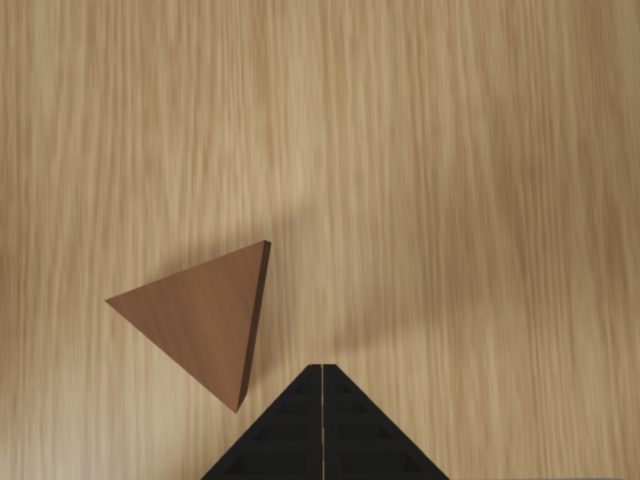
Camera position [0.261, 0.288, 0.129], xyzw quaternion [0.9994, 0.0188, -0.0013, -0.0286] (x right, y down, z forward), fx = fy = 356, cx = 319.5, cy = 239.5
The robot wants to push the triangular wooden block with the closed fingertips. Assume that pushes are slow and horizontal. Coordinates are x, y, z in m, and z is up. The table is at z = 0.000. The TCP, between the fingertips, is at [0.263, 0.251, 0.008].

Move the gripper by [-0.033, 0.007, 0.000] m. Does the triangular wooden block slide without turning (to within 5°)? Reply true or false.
false

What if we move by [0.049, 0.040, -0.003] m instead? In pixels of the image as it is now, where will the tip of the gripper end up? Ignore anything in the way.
[465, 257]
